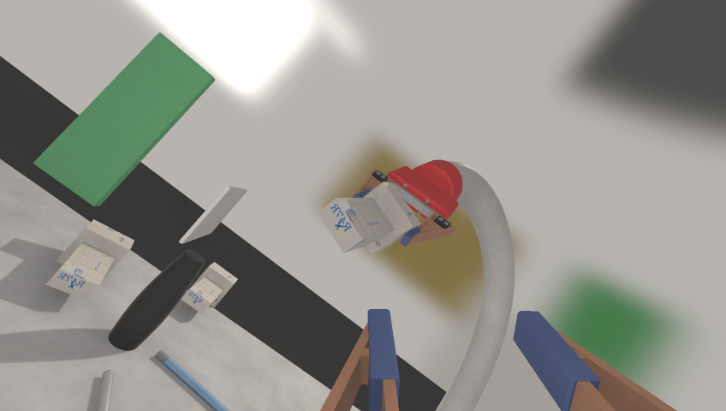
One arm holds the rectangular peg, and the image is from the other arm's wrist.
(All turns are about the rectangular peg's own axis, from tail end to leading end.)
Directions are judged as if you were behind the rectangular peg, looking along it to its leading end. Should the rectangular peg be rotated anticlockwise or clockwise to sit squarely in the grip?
Clockwise
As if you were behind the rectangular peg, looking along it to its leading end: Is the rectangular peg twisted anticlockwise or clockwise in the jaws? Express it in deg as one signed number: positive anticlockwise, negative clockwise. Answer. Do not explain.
19
